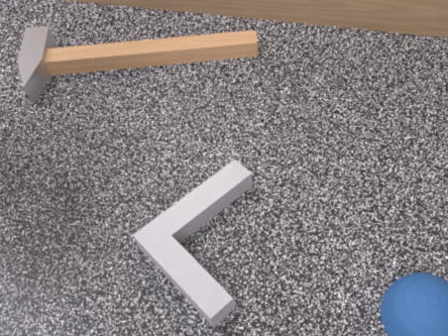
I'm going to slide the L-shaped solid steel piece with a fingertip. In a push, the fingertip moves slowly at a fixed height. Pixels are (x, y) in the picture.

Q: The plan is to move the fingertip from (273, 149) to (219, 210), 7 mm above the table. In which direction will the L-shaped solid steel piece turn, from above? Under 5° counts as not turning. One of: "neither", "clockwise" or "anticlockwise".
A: neither
